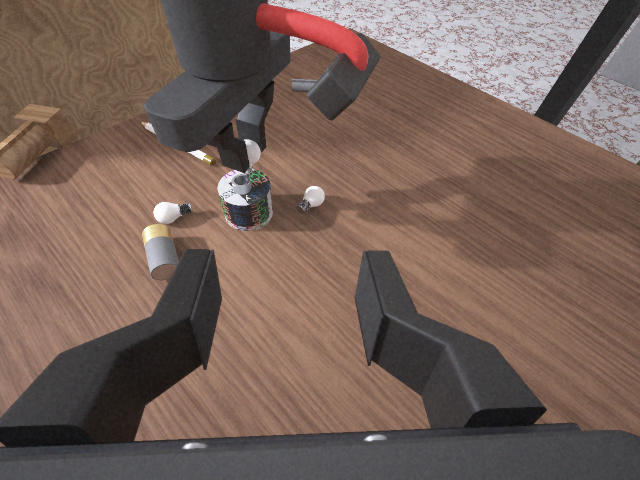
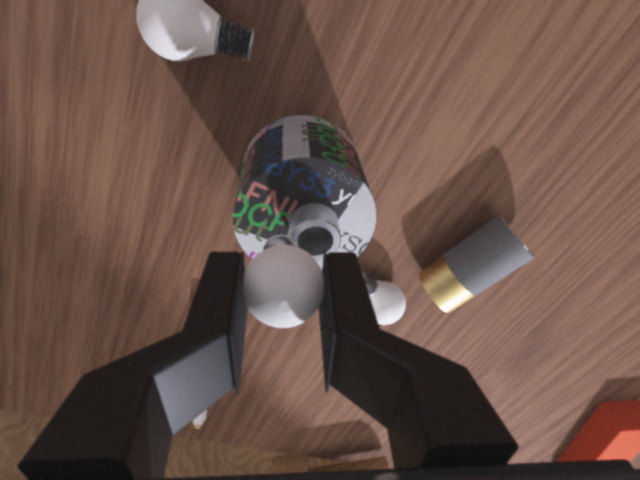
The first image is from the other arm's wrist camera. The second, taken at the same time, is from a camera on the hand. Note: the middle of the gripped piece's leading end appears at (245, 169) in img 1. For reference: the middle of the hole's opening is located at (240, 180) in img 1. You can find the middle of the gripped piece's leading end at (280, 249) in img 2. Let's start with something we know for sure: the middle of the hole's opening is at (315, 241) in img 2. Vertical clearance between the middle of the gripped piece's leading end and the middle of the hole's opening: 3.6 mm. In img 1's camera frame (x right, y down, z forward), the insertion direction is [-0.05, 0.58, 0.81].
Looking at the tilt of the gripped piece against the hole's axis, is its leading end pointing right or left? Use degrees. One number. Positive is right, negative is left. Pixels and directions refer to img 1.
-10

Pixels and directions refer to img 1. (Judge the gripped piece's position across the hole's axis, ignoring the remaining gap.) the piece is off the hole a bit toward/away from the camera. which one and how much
away, 10.2 mm

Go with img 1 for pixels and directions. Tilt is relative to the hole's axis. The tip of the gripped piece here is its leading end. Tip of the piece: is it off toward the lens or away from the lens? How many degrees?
Away from the lens, 11°

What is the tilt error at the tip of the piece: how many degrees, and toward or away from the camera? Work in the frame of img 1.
11° away from the camera

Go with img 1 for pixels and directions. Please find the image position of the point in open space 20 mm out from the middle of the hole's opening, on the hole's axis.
(237, 164)

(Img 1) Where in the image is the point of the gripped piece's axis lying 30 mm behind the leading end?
(248, 149)

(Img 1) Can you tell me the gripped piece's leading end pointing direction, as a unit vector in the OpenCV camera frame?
[-0.26, 0.44, 0.86]

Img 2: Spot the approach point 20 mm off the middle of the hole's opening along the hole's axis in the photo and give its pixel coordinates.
(319, 279)

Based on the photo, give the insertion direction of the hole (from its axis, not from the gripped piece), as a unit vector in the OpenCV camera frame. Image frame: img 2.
[-0.07, -0.59, 0.80]

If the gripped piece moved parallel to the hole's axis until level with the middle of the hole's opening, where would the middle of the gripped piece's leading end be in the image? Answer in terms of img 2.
(280, 243)

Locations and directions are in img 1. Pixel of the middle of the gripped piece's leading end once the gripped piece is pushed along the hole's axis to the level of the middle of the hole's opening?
(246, 172)

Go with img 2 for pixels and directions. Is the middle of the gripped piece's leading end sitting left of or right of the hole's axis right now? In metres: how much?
Left, 0.0122 m

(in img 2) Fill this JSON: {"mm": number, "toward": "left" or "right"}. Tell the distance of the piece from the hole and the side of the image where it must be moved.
{"mm": 12.2, "toward": "right"}
